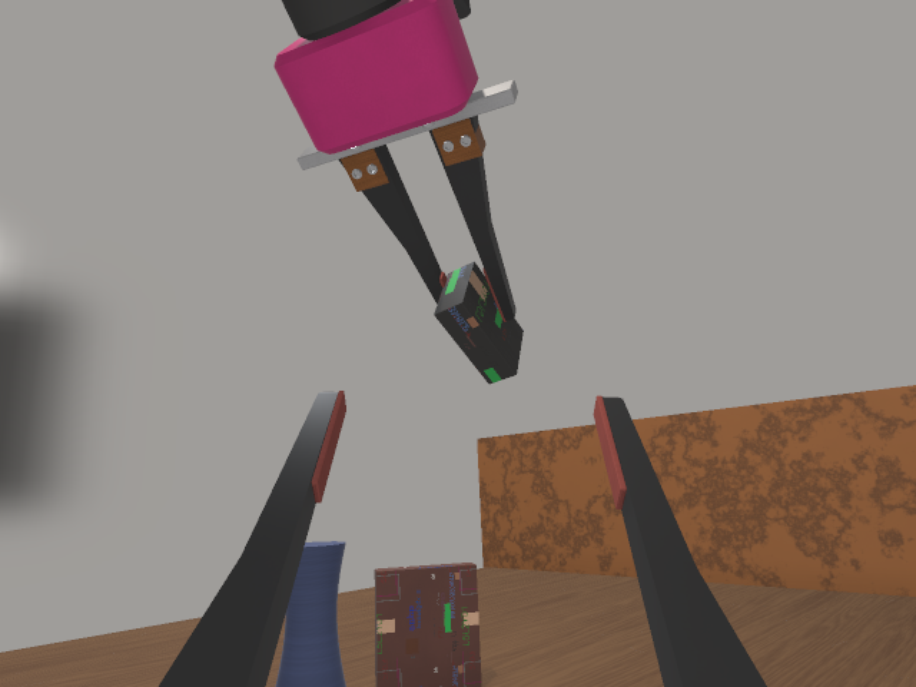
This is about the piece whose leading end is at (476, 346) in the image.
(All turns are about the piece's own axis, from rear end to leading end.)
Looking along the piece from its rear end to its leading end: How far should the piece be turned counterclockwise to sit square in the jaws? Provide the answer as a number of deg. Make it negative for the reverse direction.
13.1
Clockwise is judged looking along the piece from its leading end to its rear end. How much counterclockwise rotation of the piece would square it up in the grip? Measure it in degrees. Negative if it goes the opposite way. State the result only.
-13.1
